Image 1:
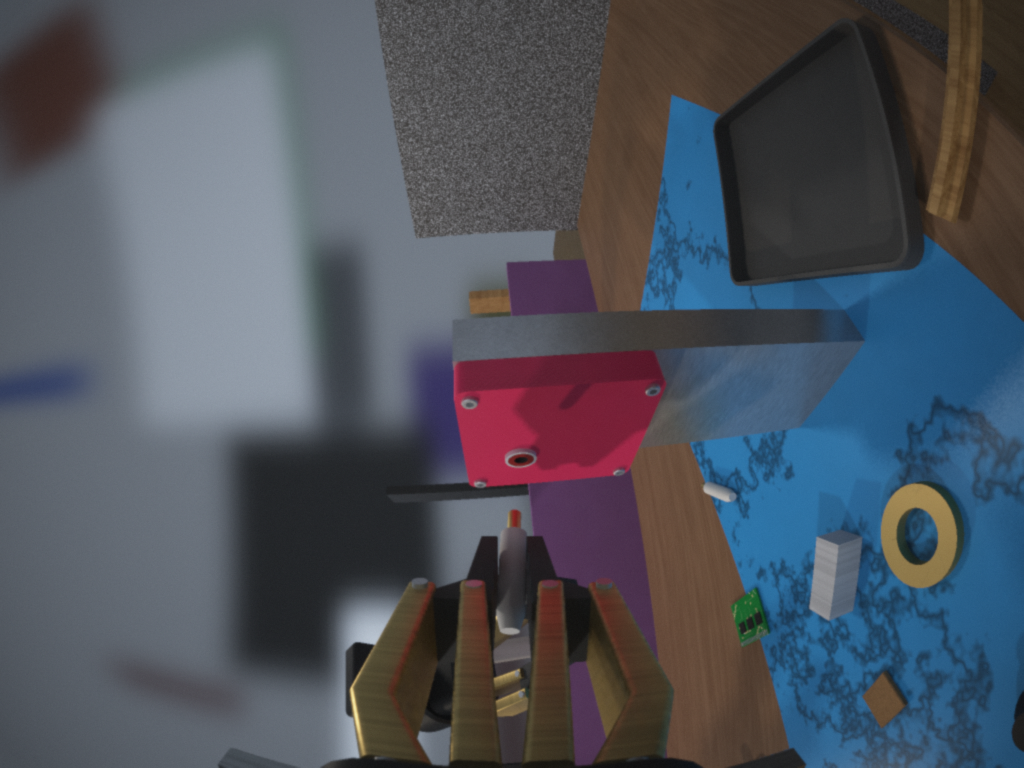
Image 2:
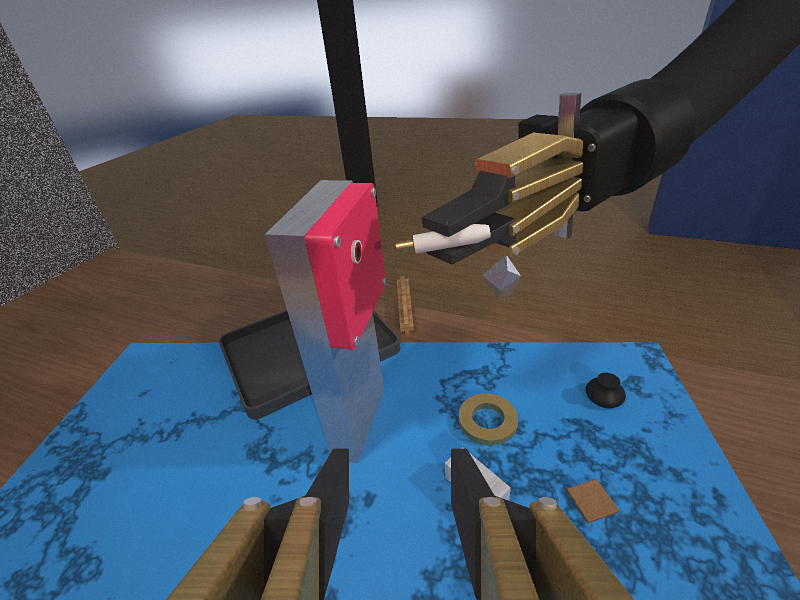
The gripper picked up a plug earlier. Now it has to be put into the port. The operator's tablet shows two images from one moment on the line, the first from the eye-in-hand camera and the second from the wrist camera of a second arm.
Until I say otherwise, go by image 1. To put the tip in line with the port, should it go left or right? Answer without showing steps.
right
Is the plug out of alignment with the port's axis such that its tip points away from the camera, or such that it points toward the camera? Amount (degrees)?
away, 14 deg
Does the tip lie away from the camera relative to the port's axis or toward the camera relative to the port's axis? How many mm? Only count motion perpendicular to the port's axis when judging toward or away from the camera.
away, 1 mm
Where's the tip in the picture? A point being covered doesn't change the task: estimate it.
[514, 511]
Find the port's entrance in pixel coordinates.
[520, 460]
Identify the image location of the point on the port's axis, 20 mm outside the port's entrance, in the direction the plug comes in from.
[525, 501]
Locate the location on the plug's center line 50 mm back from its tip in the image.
[510, 624]
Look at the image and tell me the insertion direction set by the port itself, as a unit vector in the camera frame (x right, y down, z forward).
[-0.08, -0.78, 0.62]
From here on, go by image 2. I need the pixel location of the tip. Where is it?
[395, 247]
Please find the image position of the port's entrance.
[358, 251]
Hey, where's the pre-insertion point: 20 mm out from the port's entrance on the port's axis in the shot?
[390, 253]
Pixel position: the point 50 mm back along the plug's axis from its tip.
[484, 232]
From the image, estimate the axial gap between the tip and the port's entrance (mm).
24 mm
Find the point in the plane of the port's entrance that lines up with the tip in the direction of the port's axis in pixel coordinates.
[356, 246]
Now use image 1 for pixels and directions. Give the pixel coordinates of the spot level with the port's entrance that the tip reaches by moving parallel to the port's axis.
[510, 462]
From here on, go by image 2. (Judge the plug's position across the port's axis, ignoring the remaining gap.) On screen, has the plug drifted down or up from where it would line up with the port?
Up
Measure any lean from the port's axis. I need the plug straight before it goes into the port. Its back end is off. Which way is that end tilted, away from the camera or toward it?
Away from the camera.
